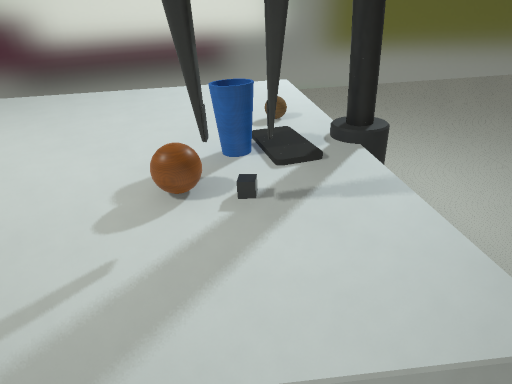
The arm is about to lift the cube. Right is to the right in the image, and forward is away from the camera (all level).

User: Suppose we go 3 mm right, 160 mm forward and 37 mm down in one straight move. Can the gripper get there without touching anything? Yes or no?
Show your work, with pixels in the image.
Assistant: Path of the gripper's tip: (237, 138) to (247, 127)
Height above the table: 70 mm to 34 mm
After 121 mm, a finger hits the cup at (217, 86).
Answer: No
